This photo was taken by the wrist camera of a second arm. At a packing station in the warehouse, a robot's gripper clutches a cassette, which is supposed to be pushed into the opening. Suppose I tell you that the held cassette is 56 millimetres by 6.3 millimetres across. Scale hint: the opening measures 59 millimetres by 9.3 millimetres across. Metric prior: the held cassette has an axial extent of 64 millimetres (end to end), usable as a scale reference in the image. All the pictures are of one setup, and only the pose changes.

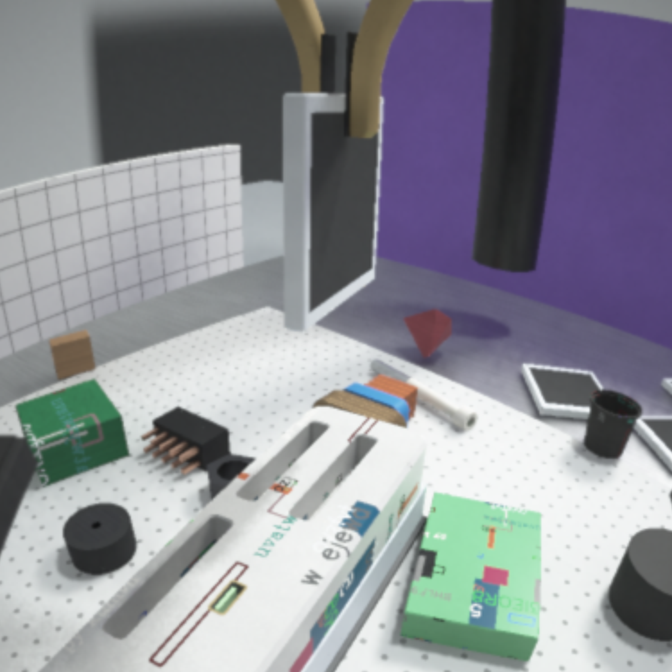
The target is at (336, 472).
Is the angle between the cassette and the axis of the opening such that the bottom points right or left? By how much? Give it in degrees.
0°
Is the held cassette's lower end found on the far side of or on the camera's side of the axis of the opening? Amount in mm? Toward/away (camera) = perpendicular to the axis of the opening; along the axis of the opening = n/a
Camera's side, 4.7 mm
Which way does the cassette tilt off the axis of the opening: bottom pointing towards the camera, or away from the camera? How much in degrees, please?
0°
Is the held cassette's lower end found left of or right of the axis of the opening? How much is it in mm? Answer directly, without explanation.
Left, 2.4 mm
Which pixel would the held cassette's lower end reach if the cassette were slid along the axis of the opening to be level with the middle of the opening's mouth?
(329, 479)

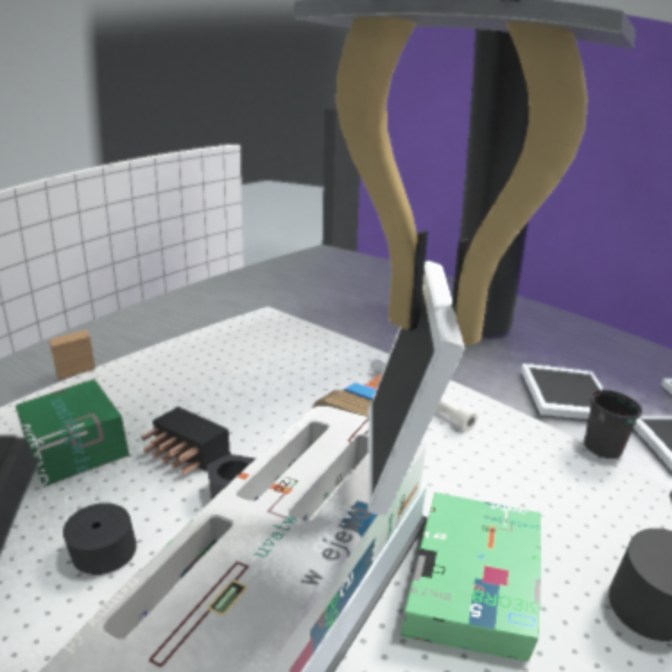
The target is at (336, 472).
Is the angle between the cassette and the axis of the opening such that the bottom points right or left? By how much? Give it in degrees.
Left, 14°
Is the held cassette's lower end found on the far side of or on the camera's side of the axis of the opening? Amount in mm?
Camera's side, 9.9 mm
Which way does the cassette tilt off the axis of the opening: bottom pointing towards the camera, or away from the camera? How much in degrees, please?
Away, 6°
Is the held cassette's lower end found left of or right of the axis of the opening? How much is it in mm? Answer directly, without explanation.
Right, 14.2 mm
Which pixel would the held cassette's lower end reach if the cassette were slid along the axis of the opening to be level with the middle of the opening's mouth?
(373, 490)

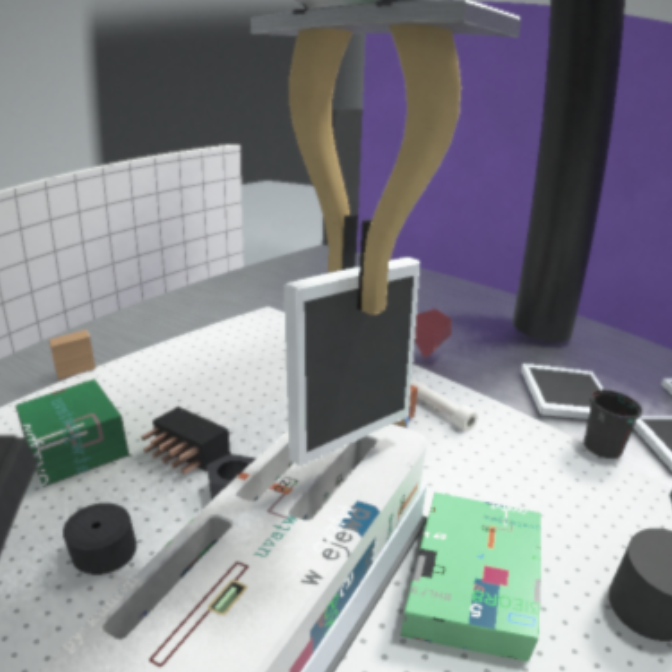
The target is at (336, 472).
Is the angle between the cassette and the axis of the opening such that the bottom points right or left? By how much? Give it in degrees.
Right, 1°
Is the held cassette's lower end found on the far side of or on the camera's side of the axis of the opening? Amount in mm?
Far side, 6.9 mm
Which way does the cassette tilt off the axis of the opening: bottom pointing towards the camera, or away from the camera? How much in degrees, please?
Towards, 2°
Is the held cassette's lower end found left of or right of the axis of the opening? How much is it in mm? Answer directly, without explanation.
Right, 5.5 mm
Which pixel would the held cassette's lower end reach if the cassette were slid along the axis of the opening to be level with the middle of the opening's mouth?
(351, 462)

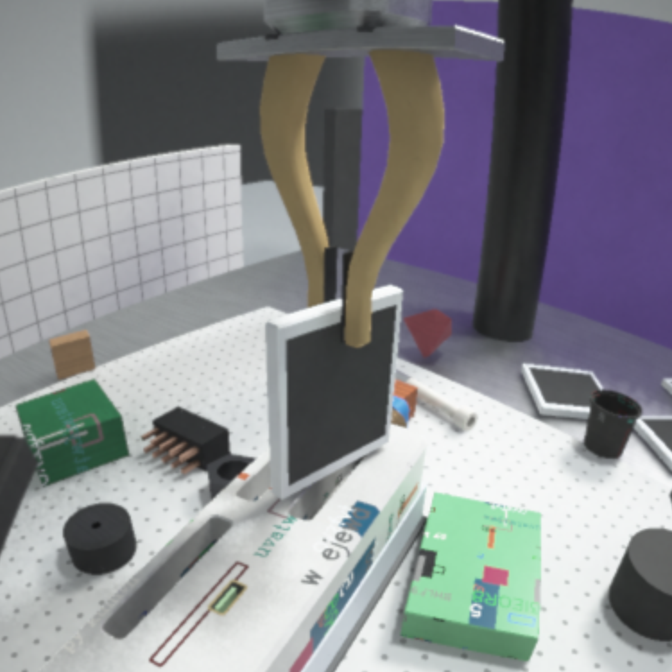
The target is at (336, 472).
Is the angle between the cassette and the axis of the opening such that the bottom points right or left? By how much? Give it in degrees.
0°
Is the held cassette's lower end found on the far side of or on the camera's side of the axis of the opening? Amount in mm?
Far side, 0.1 mm
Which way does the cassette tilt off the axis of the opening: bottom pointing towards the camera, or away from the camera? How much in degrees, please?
0°
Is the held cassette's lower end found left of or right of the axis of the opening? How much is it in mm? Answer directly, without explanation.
Left, 1.0 mm
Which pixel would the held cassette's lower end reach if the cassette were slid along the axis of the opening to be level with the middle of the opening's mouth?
(333, 472)

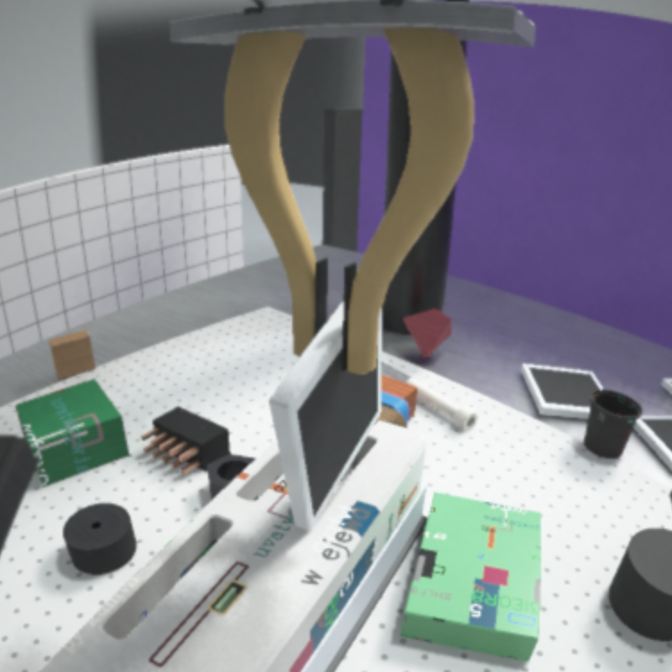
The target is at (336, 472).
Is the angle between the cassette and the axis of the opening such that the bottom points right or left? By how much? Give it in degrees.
Right, 4°
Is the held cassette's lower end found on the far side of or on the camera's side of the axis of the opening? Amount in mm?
Camera's side, 9.6 mm
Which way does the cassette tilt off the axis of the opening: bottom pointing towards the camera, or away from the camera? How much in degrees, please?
Away, 20°
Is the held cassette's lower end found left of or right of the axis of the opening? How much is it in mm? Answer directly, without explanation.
Right, 1.3 mm
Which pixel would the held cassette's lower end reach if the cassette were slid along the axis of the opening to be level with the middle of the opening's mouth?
(339, 488)

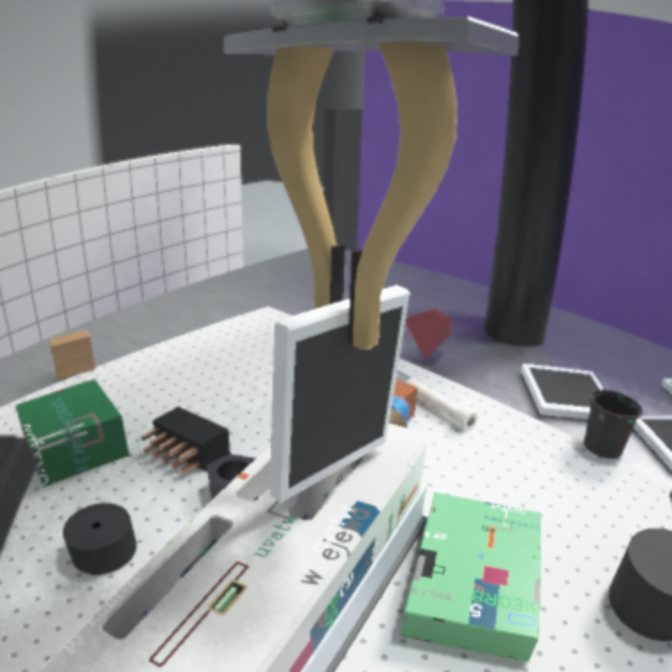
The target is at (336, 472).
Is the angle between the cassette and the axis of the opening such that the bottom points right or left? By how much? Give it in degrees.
Left, 3°
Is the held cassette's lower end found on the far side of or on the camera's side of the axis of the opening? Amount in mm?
Camera's side, 3.5 mm
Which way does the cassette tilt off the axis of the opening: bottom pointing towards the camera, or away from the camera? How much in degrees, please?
Away, 2°
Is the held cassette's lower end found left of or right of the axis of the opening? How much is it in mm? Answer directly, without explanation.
Left, 1.8 mm
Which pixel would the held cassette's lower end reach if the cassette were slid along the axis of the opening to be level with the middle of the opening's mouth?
(331, 477)
